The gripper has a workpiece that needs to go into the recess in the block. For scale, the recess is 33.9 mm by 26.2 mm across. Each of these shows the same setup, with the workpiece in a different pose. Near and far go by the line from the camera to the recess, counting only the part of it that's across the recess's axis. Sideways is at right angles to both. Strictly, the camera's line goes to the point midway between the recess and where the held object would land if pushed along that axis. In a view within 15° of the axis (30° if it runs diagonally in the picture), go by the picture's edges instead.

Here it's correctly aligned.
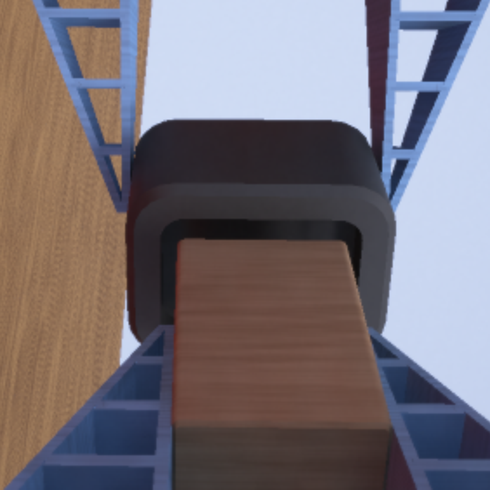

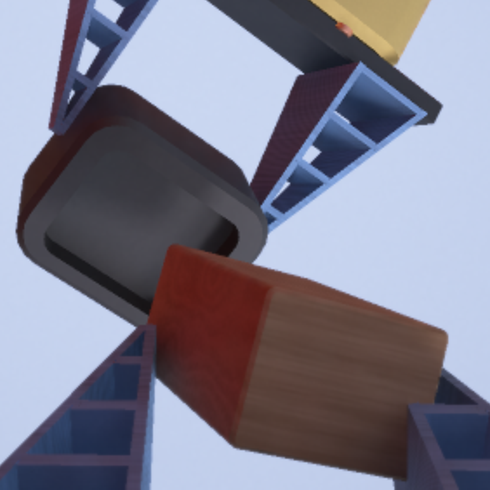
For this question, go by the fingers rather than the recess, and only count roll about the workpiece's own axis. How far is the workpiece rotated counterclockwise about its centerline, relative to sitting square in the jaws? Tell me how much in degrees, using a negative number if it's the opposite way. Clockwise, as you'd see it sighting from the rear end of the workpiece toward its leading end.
-16
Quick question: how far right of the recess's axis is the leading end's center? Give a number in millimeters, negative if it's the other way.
11.5
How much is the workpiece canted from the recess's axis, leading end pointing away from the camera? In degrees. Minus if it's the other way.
13
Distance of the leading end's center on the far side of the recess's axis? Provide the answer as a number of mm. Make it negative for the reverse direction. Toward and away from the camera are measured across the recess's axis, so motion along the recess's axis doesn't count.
4.0
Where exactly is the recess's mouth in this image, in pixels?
(142, 238)
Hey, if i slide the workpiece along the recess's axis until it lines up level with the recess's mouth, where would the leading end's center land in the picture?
(202, 241)
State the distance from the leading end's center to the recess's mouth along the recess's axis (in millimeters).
31.4 mm

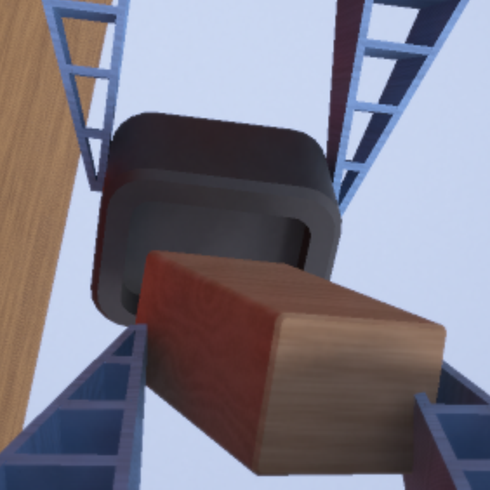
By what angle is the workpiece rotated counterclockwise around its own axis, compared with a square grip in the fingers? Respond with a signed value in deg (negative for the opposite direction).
-10
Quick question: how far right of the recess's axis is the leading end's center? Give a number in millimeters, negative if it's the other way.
-0.8
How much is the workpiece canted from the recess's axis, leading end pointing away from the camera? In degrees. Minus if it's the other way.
21
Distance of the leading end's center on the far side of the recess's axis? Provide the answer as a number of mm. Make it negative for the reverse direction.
-3.4
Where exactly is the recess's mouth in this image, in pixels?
(214, 268)
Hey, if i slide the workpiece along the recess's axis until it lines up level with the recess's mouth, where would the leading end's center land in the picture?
(209, 253)
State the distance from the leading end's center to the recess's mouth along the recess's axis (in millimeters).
18.7 mm

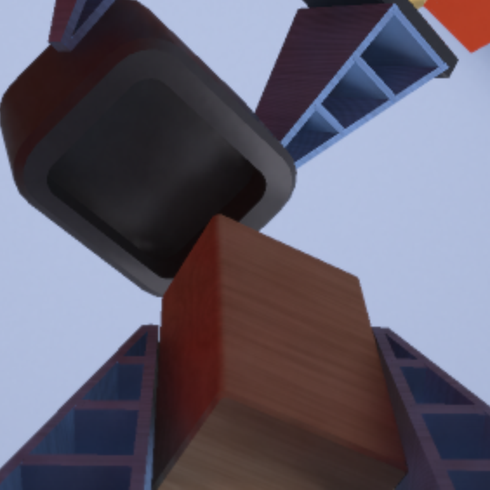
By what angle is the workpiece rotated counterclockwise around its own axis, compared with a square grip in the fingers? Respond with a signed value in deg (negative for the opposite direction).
-27
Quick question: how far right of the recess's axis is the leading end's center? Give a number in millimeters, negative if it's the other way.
5.4
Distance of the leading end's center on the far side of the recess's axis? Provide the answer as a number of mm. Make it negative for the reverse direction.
20.9
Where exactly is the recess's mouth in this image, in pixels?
(160, 183)
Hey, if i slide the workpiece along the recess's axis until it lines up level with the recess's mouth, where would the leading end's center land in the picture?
(237, 252)
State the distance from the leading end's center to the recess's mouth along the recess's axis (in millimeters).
11.6 mm

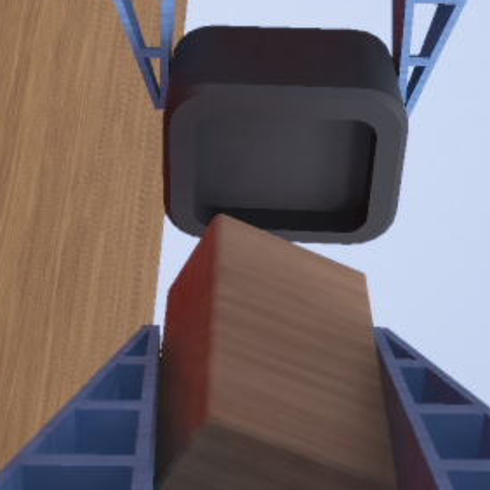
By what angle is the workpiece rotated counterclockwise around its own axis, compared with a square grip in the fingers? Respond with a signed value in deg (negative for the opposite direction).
-25
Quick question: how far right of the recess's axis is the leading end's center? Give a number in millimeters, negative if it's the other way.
-3.6
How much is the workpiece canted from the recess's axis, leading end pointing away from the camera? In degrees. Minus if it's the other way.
0
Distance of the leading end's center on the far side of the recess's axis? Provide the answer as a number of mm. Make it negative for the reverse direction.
4.2
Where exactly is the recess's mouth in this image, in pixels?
(282, 176)
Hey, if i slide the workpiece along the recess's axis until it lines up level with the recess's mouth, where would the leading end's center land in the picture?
(263, 194)
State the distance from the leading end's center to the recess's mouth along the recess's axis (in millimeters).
24.8 mm

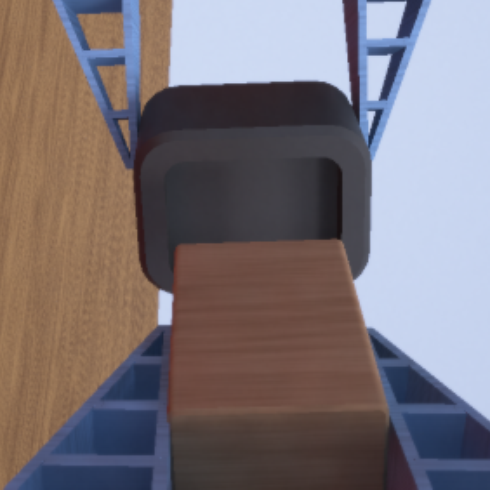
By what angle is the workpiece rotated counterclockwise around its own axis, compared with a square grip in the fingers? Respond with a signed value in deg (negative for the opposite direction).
3
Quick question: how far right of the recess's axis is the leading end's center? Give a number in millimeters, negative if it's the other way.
-0.3
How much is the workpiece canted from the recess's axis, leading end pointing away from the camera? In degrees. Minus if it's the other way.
0
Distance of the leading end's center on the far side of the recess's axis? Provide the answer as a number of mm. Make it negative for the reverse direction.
1.1
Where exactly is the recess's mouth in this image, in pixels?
(254, 220)
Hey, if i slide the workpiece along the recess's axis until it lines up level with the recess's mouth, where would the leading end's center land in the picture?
(252, 225)
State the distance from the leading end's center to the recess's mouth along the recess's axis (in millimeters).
22.9 mm

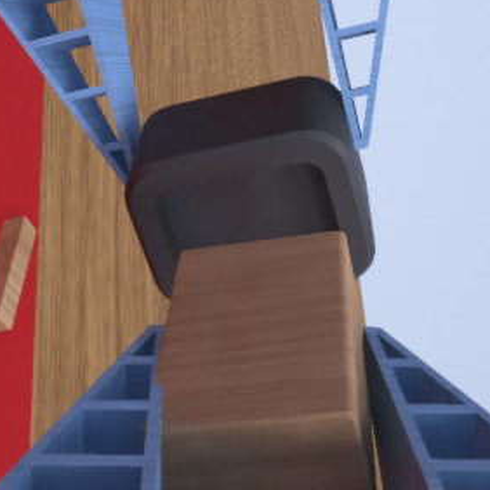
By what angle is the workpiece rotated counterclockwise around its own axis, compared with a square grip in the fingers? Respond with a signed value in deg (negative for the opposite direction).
14
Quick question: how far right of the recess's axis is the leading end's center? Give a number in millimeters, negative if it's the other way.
4.3
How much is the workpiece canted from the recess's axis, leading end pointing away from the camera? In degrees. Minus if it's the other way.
1
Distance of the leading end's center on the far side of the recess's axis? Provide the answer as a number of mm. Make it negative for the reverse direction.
-5.5
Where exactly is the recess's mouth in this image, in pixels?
(250, 232)
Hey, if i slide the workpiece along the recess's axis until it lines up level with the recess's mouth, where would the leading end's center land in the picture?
(273, 209)
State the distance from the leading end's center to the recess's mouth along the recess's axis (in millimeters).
24.3 mm

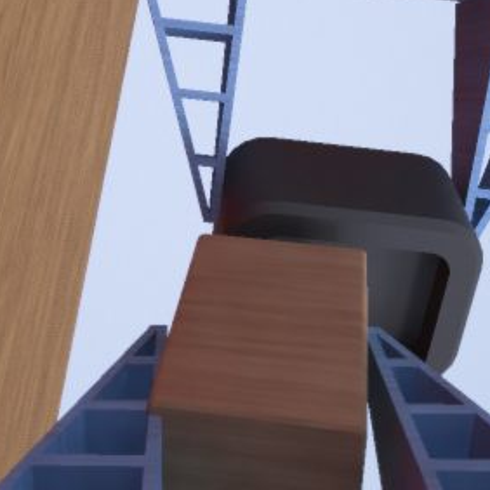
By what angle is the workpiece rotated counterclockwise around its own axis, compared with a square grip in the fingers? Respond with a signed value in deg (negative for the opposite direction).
0
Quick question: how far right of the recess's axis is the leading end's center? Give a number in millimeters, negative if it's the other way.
-10.6
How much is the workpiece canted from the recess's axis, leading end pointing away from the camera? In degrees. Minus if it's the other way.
2
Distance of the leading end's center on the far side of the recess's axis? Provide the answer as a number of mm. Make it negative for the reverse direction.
-8.1
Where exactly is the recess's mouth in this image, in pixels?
(343, 306)
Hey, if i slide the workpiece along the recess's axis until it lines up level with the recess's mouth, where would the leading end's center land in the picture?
(277, 276)
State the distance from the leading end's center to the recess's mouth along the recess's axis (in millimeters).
4.0 mm
